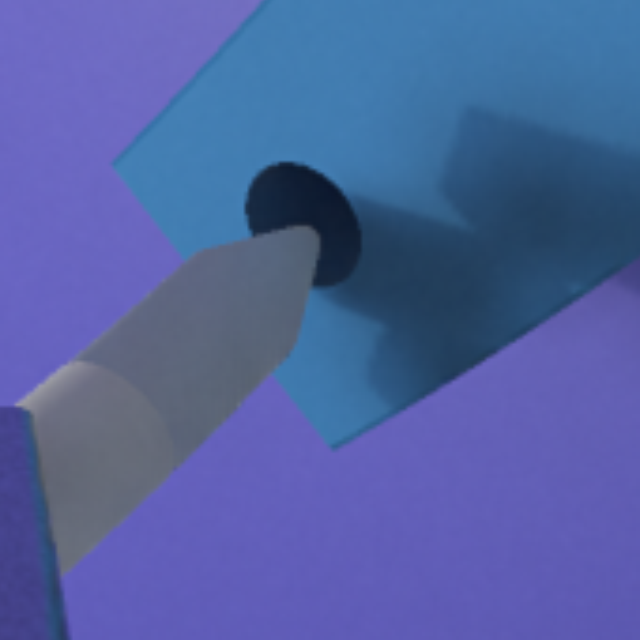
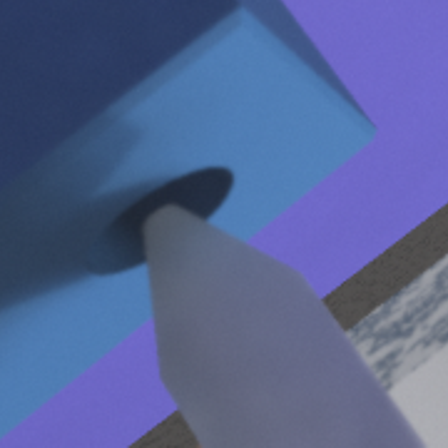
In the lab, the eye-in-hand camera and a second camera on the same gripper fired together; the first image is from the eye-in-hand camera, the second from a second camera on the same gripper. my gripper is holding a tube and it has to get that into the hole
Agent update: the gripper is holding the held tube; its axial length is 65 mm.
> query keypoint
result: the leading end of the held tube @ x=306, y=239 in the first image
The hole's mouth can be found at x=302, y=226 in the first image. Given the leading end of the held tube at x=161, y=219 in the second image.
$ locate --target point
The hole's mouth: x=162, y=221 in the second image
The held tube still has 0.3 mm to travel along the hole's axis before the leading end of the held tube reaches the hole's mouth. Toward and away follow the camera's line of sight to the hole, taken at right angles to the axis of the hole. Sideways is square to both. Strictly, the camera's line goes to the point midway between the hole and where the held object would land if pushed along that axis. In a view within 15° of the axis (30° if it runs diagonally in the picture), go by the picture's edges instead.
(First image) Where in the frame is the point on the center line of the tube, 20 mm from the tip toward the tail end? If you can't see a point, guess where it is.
x=195, y=348
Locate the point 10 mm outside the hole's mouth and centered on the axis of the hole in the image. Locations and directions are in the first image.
x=245, y=268
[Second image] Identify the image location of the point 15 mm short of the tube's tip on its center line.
x=248, y=349
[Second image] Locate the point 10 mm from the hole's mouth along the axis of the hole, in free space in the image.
x=218, y=310
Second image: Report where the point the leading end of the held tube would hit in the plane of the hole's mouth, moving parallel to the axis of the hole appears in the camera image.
x=159, y=216
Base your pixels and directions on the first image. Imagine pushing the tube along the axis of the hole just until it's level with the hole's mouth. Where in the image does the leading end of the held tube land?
x=308, y=237
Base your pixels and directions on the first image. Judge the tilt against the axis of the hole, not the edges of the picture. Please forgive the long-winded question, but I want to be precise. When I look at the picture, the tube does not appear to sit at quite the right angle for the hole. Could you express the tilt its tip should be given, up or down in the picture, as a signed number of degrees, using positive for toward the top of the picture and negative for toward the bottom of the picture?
-6°
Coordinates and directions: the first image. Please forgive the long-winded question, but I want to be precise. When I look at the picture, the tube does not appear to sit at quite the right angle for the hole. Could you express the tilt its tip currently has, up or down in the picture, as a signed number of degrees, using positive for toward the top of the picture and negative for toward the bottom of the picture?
+6°
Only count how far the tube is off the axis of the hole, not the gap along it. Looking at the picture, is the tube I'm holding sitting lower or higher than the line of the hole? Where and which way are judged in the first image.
lower
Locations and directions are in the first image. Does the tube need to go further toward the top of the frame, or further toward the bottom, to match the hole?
Further toward the top
